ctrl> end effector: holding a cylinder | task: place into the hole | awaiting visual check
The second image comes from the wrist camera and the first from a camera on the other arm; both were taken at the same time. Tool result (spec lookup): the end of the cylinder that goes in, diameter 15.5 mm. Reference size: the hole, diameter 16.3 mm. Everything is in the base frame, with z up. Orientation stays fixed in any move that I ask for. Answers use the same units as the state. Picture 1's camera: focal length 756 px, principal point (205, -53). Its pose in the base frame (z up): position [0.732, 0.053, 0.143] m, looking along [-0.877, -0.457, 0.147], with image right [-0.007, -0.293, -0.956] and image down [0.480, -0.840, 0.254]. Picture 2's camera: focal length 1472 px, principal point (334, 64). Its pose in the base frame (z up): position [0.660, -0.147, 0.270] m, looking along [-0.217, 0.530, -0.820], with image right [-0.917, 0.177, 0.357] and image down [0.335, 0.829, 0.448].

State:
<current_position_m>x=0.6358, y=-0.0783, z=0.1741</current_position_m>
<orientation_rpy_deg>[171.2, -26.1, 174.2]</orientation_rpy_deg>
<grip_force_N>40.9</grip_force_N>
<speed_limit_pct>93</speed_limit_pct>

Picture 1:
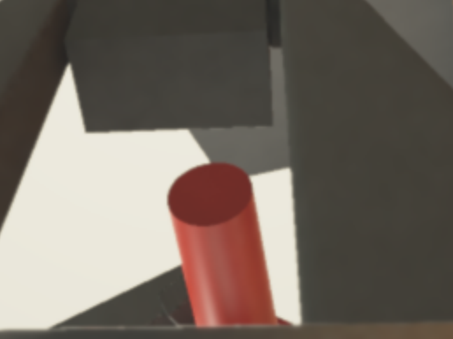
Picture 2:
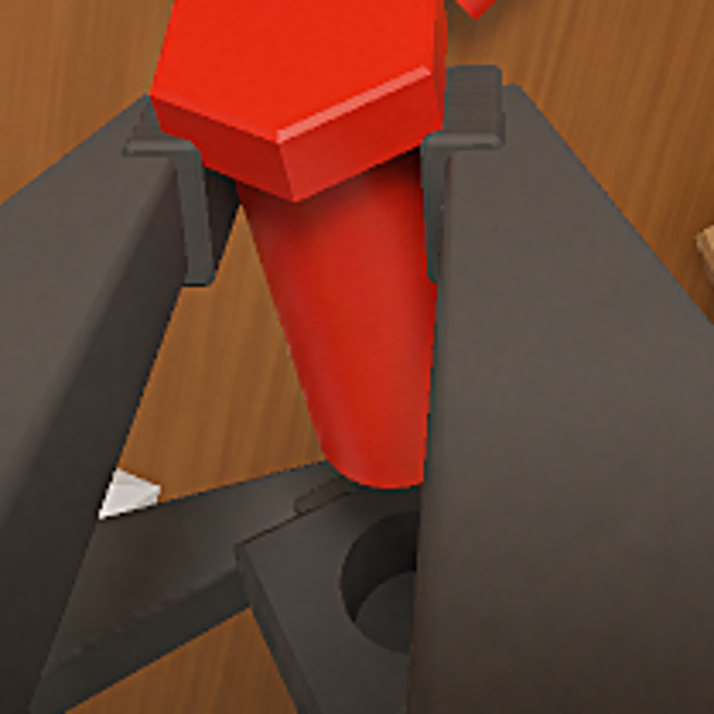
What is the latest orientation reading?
[171.2, -26.1, 174.2]
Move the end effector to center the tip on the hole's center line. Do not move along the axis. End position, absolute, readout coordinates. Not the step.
x=0.6365, y=-0.0780, z=0.1756
